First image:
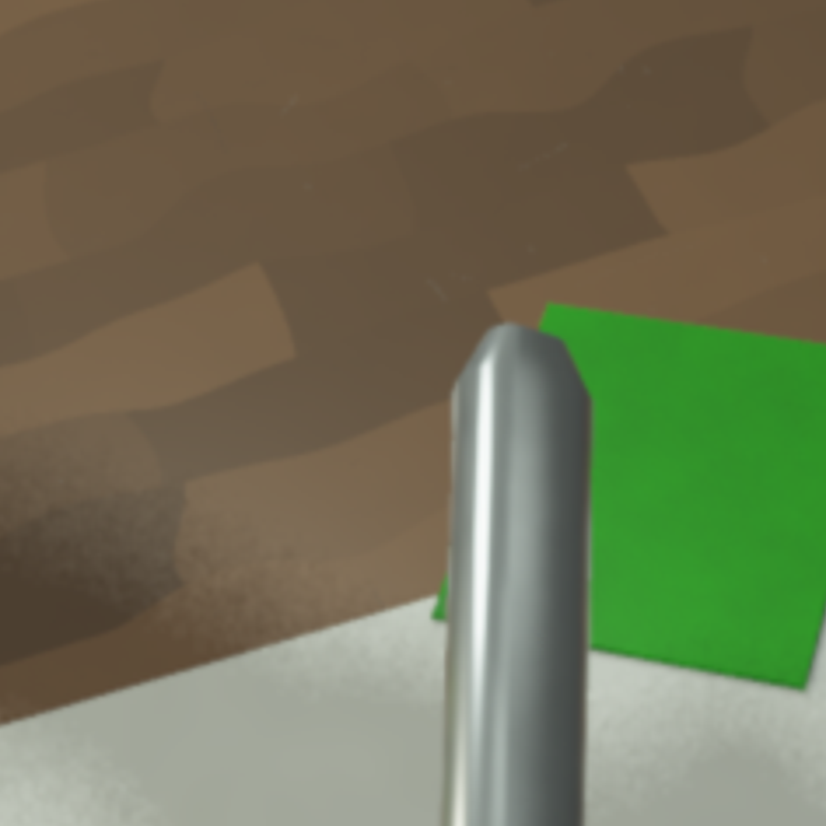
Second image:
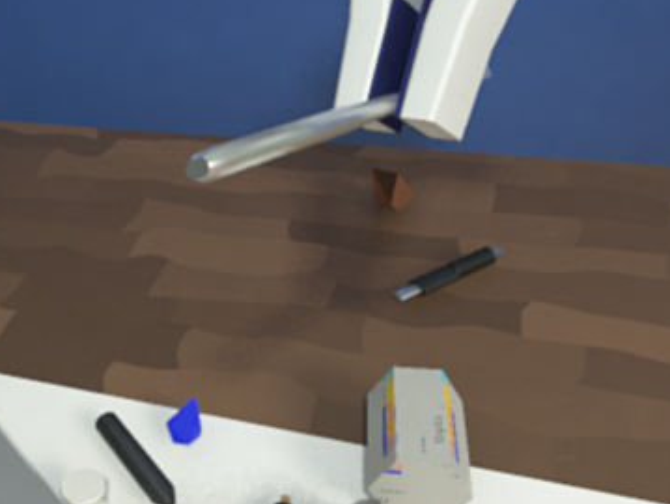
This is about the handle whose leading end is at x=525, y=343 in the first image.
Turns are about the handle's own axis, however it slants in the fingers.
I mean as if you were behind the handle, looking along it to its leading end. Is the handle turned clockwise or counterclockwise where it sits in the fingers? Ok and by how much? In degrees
27.1° clockwise

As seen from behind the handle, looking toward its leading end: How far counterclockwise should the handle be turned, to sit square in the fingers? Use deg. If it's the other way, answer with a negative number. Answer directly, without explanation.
27.1

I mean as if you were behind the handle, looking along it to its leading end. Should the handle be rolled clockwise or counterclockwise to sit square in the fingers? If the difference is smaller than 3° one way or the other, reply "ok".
Counterclockwise

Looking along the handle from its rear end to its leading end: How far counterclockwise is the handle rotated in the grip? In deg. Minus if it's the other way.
-27.1
